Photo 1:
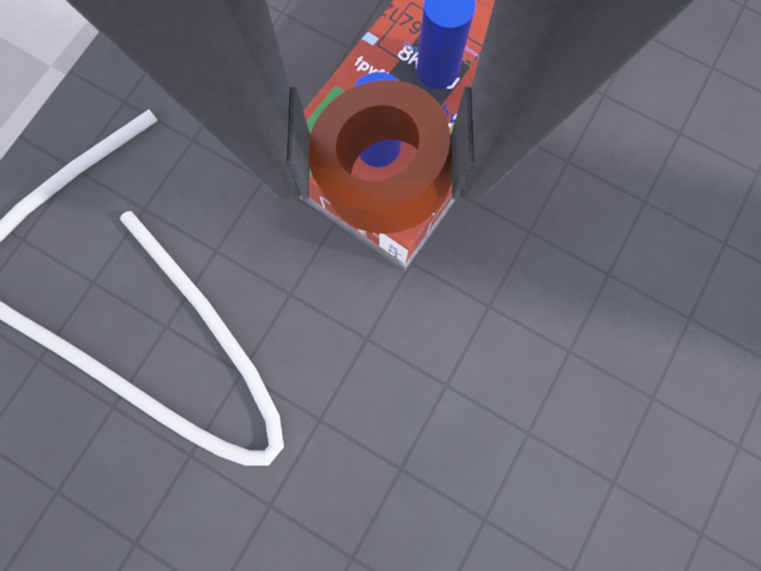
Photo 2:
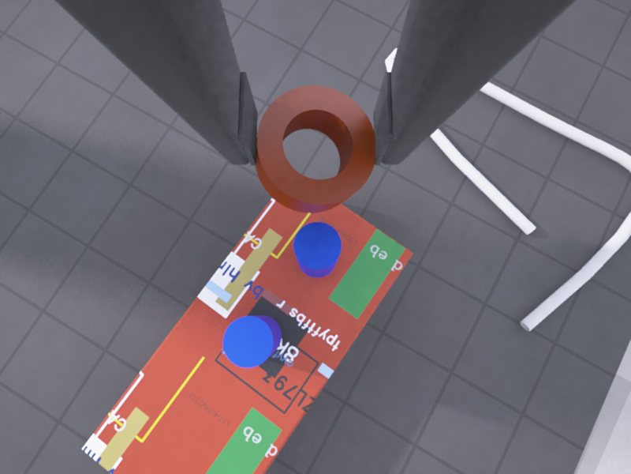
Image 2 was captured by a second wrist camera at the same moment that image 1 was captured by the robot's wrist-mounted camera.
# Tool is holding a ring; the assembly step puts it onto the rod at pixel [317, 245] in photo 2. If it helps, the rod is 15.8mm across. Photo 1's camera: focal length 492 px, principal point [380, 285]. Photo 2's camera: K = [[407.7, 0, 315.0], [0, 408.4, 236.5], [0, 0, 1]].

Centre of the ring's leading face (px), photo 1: [388, 173]
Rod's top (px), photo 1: [378, 96]
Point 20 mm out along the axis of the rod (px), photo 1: [377, 51]
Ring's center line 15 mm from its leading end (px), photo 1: [377, 144]
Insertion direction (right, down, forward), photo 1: [0.00, 0.18, 0.98]
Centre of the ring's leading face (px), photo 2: [309, 159]
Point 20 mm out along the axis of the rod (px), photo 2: [317, 233]
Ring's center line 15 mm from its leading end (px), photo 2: [317, 145]
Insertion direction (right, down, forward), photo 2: [0.00, 0.18, 0.98]
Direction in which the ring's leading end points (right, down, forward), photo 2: [-0.19, 0.10, 0.98]
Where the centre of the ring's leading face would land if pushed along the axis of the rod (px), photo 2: [309, 166]
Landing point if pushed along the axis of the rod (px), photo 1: [387, 182]

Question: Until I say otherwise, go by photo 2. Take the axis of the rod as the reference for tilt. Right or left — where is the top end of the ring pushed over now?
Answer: It is pushed over to the right.

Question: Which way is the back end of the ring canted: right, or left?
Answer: It's canted right.

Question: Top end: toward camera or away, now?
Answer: toward

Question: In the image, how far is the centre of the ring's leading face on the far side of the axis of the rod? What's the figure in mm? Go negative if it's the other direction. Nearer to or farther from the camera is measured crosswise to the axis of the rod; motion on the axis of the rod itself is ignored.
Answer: 27

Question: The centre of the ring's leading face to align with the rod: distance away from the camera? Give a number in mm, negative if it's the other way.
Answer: -27
